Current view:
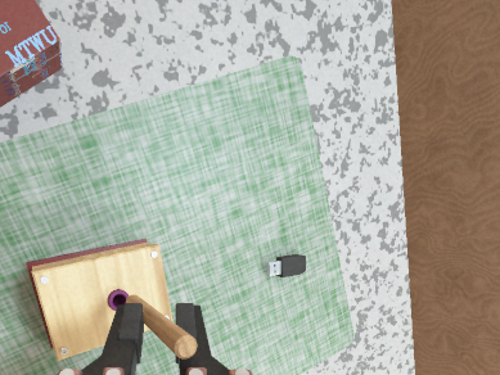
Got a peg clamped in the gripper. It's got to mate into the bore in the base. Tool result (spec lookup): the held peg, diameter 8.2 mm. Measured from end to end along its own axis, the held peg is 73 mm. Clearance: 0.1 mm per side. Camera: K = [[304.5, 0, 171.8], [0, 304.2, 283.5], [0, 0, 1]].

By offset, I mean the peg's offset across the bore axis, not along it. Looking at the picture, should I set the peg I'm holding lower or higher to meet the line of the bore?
lower
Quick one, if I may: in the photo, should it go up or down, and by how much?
Down, 6 mm
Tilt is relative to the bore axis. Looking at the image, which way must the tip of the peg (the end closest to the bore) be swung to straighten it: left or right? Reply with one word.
left
